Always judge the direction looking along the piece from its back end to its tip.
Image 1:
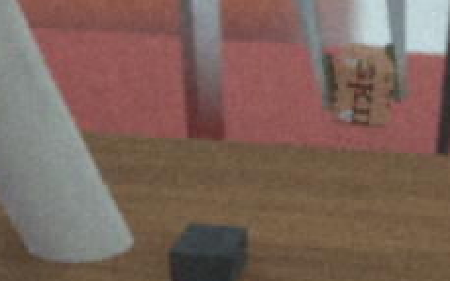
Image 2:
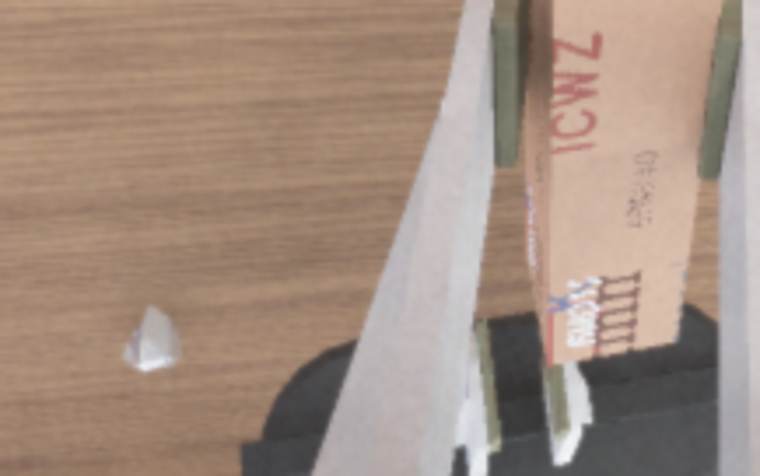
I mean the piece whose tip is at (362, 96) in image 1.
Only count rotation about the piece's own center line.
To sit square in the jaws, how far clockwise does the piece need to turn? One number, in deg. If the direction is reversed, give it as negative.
+15.1
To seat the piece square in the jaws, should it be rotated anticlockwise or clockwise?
Clockwise
